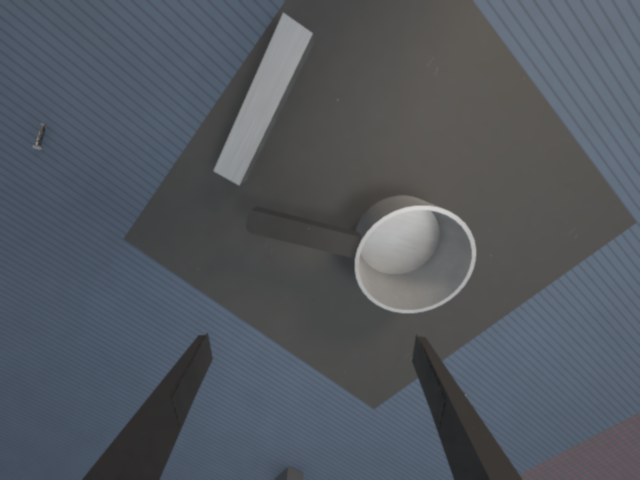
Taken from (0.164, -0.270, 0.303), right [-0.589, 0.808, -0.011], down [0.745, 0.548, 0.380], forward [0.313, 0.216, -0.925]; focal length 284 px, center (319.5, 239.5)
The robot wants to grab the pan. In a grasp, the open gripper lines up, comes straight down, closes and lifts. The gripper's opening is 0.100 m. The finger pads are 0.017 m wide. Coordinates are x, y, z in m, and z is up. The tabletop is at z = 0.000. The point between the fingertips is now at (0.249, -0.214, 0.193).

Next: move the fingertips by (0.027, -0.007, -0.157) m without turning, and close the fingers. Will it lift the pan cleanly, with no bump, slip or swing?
No

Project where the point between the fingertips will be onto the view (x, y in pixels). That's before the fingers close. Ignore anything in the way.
(296, 249)

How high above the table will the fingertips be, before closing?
0.037 m
